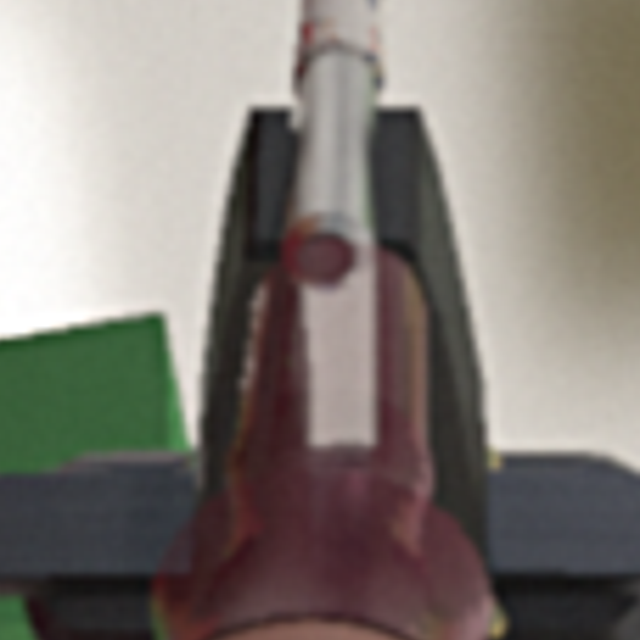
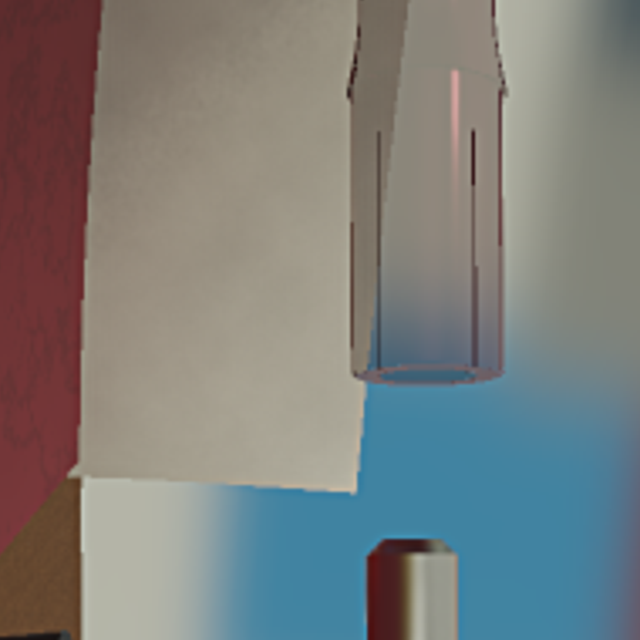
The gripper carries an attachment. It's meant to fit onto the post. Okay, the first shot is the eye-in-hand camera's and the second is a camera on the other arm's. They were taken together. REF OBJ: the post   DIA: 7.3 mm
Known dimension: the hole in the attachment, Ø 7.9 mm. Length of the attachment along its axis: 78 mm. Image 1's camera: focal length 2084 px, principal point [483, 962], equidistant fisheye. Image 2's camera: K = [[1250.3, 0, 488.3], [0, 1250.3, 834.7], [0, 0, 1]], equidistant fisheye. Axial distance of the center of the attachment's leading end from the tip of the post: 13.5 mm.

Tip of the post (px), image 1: [327, 257]
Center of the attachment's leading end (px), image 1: [339, 310]
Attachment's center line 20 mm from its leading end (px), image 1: [331, 440]
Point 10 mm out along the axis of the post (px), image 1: [325, 307]
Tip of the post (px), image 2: [411, 539]
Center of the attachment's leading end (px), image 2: [427, 376]
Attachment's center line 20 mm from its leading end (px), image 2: [426, 146]
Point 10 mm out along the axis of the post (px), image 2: [412, 416]
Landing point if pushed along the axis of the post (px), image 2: [427, 539]
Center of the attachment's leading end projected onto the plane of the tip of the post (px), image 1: [342, 242]
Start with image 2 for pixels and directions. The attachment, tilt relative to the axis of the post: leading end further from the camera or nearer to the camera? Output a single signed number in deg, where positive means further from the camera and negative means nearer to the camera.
1
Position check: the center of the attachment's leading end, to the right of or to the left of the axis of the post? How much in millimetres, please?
Right, 1 mm
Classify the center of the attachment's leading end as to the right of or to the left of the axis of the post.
Right
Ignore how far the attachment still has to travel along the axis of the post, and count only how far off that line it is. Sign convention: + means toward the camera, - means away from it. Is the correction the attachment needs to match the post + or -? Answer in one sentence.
The correction is +.
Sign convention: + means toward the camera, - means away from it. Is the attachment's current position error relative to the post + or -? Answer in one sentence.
The error is -.
